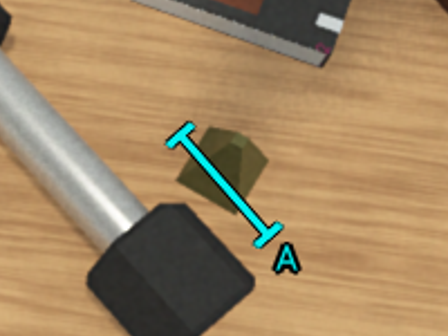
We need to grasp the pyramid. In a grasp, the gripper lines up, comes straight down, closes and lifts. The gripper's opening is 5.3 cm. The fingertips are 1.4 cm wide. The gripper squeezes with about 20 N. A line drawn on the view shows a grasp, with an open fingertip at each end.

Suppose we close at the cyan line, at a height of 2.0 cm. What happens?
It slips out as the fingers close.
